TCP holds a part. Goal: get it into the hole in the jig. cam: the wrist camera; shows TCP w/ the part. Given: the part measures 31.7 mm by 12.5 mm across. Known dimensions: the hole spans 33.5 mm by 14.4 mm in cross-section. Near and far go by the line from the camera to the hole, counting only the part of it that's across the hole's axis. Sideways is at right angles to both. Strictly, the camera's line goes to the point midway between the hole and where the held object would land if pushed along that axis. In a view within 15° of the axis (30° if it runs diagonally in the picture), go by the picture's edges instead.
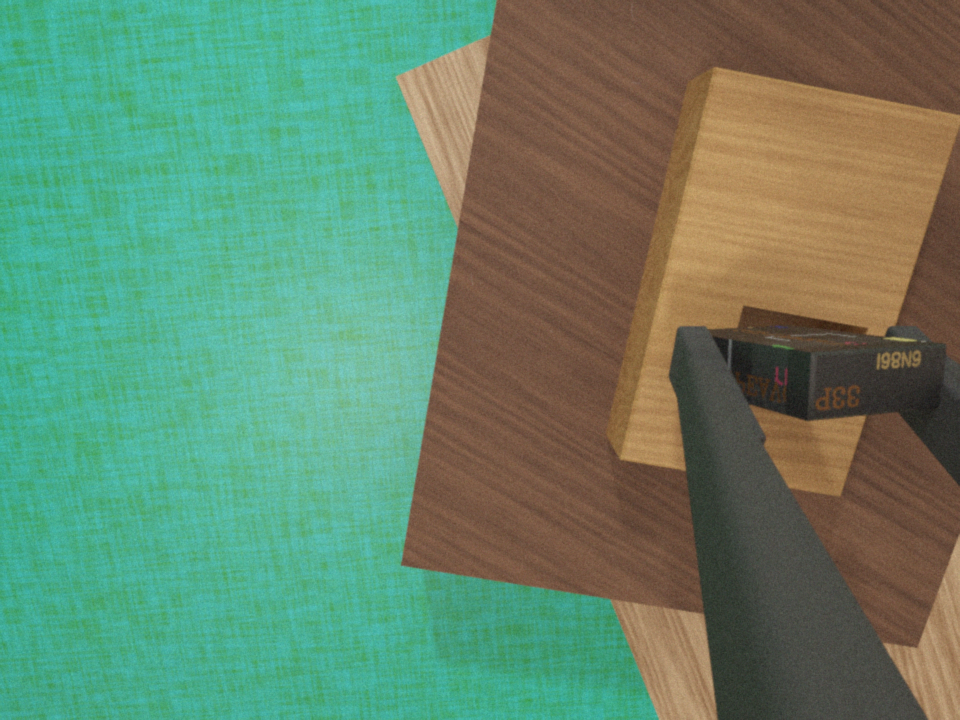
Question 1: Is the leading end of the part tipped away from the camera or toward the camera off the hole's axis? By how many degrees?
13° toward
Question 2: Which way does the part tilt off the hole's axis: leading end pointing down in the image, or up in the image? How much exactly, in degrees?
12° down
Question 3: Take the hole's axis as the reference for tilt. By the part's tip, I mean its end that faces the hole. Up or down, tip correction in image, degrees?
Up 12°
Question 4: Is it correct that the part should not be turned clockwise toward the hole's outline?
No
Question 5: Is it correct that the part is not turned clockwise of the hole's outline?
Yes
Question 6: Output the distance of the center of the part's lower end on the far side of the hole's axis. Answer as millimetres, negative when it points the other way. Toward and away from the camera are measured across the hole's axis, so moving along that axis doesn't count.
-19.3
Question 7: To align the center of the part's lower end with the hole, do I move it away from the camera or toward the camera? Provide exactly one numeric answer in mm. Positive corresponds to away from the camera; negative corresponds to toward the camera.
+19.3
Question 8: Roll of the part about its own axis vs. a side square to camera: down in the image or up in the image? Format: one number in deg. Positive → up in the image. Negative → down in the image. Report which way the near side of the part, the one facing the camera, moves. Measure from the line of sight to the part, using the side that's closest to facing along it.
-12
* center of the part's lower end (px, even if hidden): (731, 353)
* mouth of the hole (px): (798, 343)
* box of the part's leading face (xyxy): [676, 327, 783, 379]
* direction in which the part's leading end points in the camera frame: [-0.30, -0.13, 0.94]
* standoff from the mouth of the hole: 11.2 mm
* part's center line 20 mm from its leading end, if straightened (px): (764, 373)
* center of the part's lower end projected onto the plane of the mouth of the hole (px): (715, 343)
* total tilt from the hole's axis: 18°
